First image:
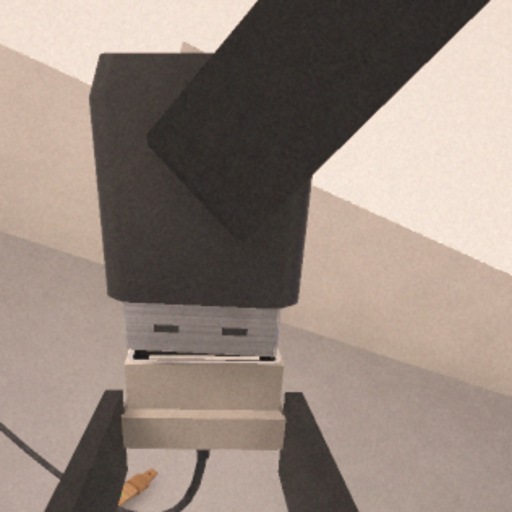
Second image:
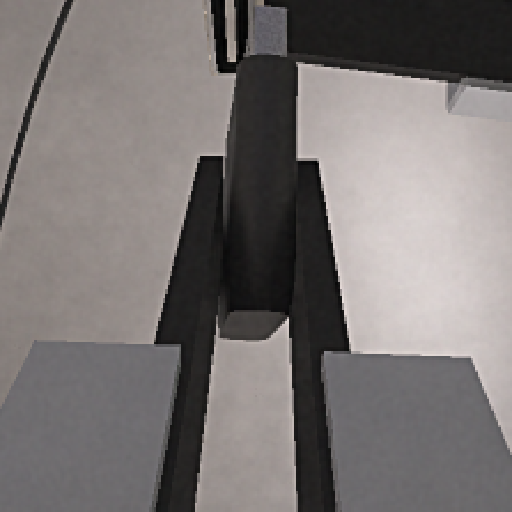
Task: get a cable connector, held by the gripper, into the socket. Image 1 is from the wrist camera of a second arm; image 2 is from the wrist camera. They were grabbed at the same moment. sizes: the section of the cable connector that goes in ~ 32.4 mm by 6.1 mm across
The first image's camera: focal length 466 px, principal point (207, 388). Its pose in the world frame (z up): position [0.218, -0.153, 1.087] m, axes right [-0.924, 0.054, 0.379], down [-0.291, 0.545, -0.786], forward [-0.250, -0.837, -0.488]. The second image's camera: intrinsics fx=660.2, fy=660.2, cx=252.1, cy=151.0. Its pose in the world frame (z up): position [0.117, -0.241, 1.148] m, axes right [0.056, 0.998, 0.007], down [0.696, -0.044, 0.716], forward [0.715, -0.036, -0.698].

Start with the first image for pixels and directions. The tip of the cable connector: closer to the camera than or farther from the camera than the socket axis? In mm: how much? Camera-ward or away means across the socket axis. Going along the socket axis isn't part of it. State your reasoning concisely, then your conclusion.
The first image: leading end at (201, 347), socket at (204, 354)
The second image: leading end at (260, 54), socket at (230, 31)
Let g be the gap along the axis, d the offset away from the first image's camera, and s the offset to the right in the first image
s ≈ -0.6 mm
In the first image it looks 1.5 mm out along the axis: 0.91 g + 0.43 d = 1.5
In the second image it looks 6.1 mm across the axis (right is positive): -1.0 d - 0.06 s = 6.1
Solving: g = 4.5 mm, d = -6.1 mm
Answer: Closer, 6.1 mm
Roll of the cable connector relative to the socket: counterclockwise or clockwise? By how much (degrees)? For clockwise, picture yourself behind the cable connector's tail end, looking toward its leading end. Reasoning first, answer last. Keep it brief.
Across its leading end, its midline runs from (128, 344) to (276, 351)
Matched to the socket, that would run from (127, 346) to (275, 348)
So it's rolled about 5° clockwise
Answer: Clockwise, 5°
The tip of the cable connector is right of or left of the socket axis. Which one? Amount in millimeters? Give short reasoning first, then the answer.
Leading end at (201, 347), socket at (204, 354)
Gap along the axis ≈ 4.5 mm
Pushed straight in, it lands at (201, 366)
Its miss has a component of 2.7 px left
Scale that way ≈ 4.37 px/mm
Offset = 2.7 / 4.37 = 0.6 mm
Answer: Left, 0.6 mm
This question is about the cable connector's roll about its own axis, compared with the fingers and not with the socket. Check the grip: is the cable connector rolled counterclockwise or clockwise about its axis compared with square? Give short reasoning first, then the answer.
Across its leading end, its midline runs from (128, 344) to (276, 351)
Square in the fingers, that would run from (127, 346) to (275, 348)
So it's rolled about 5° clockwise
Answer: Clockwise
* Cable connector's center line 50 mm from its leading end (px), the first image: (204, 72)
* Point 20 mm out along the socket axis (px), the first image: (205, 269)
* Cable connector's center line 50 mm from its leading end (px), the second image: (250, 314)
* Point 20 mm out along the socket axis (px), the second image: (225, 123)
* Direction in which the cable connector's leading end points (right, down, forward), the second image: [0.04, -0.92, 0.39]
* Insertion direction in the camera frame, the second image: [0.04, -0.92, 0.39]
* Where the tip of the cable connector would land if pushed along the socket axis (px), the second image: (261, 34)
